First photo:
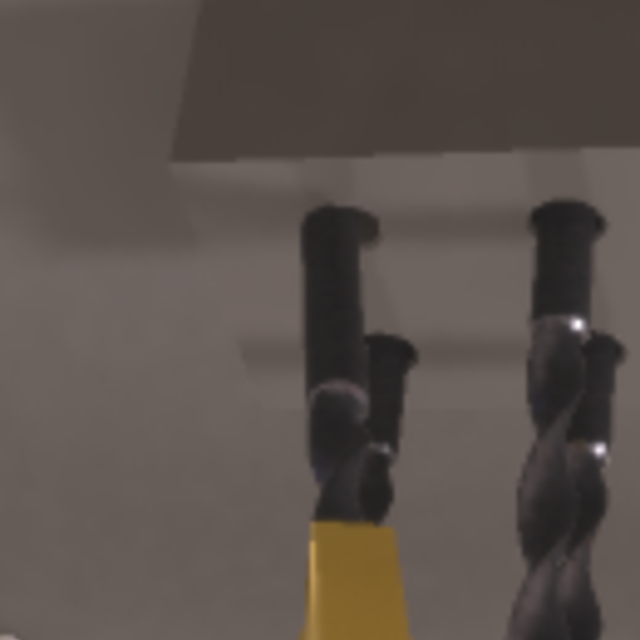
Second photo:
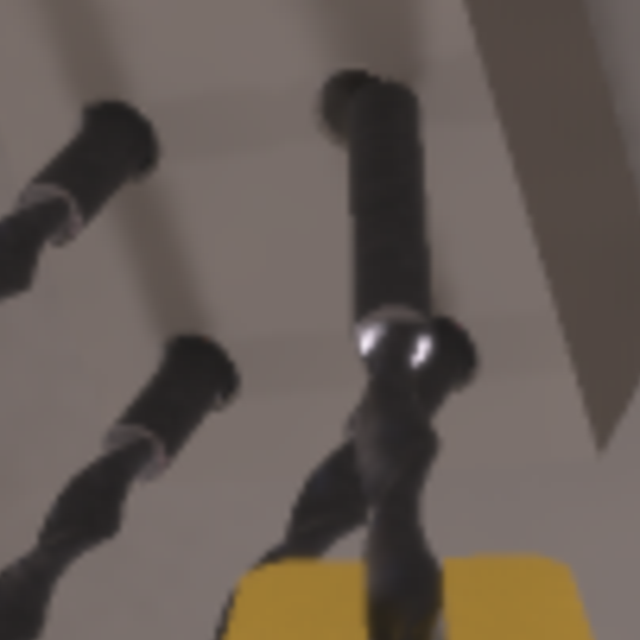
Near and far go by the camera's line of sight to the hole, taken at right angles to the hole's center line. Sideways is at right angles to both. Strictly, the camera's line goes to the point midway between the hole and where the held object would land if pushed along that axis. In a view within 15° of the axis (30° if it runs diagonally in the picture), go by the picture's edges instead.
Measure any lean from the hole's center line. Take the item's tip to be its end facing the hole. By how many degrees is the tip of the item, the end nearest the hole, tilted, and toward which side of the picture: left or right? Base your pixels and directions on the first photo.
6° to the left

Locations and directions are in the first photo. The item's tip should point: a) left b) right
b

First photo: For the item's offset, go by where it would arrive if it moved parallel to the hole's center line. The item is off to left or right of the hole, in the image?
Left

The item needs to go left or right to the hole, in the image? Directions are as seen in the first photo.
Right

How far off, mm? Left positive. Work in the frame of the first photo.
1.4 mm

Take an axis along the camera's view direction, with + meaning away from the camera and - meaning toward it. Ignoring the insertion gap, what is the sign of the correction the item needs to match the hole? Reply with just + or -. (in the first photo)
+

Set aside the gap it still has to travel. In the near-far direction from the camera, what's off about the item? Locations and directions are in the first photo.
It's too near the camera.

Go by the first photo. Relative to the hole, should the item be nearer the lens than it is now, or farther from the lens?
Farther

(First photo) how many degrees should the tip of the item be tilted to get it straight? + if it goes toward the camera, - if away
+21°

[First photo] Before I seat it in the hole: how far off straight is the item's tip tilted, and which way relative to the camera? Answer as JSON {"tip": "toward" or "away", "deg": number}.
{"tip": "away", "deg": 21}
